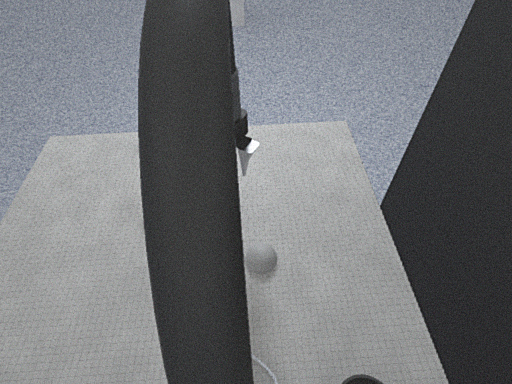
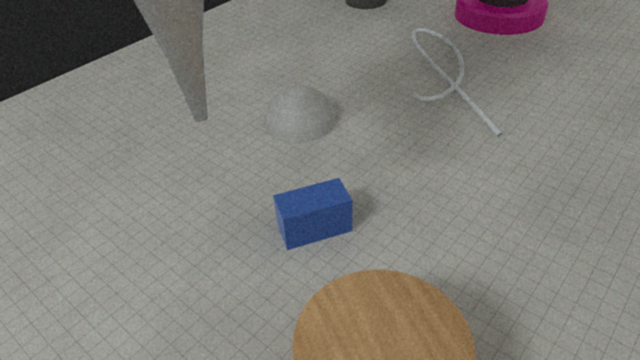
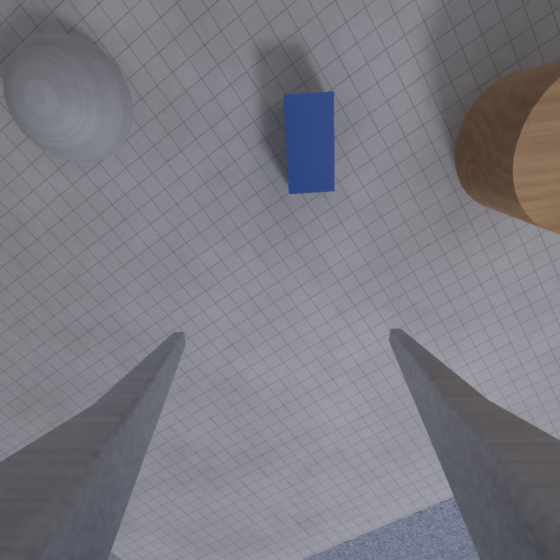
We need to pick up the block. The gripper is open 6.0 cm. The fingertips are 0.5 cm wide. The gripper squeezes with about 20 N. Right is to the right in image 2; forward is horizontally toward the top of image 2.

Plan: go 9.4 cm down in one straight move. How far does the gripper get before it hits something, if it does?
All the way
